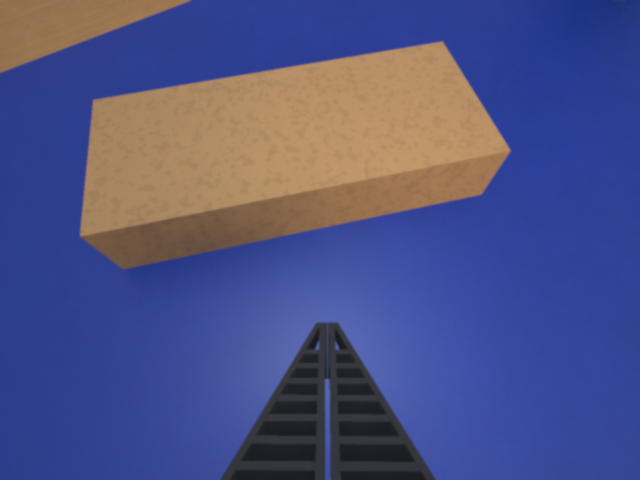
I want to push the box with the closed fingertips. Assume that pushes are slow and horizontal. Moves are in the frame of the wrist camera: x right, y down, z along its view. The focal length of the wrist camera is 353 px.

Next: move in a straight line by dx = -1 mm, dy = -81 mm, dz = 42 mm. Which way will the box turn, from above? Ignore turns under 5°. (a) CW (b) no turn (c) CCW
c
